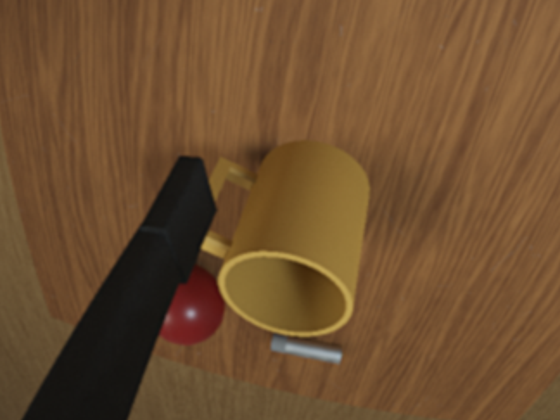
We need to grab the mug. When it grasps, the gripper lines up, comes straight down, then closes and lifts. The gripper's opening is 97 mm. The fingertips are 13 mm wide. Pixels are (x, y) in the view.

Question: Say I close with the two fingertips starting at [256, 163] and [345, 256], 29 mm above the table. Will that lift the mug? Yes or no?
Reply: Yes
